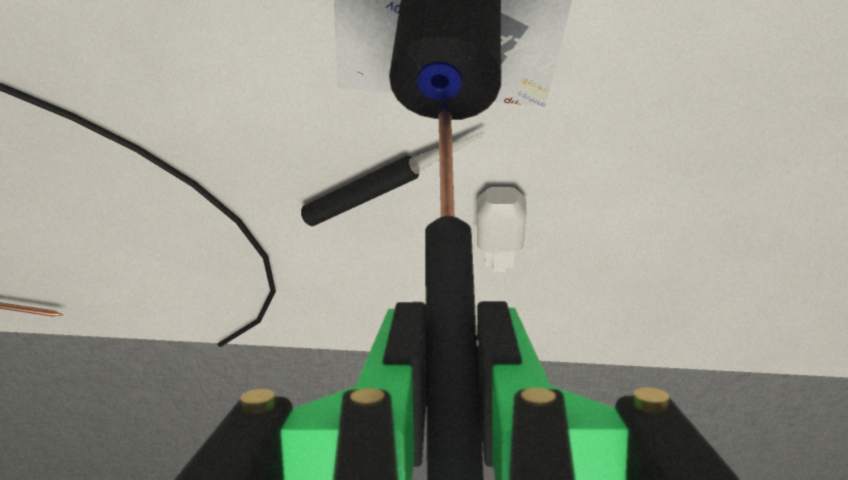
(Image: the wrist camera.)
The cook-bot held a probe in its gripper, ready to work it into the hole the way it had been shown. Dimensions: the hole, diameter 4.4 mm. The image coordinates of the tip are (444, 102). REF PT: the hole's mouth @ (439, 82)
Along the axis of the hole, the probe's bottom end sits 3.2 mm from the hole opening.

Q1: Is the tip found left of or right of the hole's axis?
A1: Right
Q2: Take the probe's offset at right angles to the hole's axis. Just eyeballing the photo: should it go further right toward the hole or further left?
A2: It should go further left.
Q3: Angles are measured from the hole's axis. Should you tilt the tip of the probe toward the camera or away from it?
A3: away
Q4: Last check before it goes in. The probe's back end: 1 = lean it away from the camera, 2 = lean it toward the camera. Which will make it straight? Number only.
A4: 2
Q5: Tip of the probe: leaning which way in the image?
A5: Left
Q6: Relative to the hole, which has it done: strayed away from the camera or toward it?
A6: away
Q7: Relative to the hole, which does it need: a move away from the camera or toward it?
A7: toward
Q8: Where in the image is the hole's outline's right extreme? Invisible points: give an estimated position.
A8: (448, 83)
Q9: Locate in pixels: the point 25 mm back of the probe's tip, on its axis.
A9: (446, 183)
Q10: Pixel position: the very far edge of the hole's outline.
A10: (439, 89)
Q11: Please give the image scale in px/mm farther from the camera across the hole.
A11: 3.3
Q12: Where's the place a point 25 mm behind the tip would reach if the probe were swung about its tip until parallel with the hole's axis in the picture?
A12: (439, 173)
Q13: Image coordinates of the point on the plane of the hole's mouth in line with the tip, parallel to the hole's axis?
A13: (445, 94)
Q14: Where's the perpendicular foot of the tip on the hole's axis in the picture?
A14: (438, 90)
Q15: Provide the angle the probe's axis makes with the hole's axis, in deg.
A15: 9
